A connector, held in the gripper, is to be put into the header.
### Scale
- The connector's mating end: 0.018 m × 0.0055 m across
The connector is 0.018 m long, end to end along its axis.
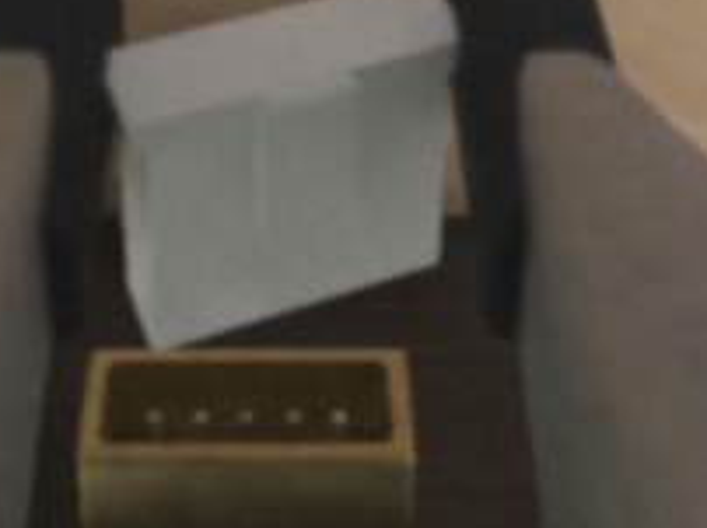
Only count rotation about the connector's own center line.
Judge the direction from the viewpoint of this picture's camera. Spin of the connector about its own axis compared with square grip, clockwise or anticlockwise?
anticlockwise
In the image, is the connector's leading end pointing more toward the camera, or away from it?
away
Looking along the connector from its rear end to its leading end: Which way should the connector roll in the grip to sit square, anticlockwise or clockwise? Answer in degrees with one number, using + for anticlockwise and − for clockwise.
-21
